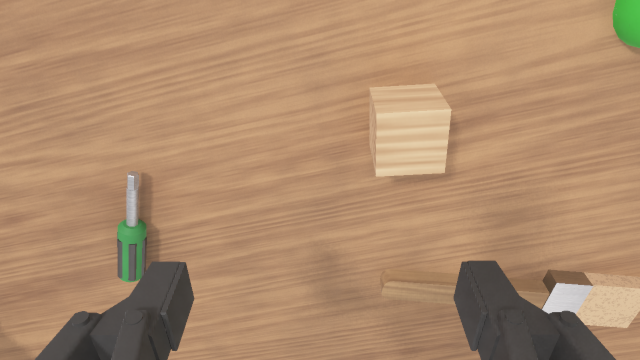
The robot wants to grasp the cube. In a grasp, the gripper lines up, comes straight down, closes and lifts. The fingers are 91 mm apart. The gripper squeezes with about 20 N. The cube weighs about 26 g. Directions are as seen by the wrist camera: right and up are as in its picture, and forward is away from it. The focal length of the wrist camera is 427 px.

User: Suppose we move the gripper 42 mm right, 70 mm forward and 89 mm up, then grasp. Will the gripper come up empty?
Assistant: Yes

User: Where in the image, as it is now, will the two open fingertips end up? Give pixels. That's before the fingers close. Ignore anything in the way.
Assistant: (315, 72) and (495, 71)

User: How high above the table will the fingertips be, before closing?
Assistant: 10 mm
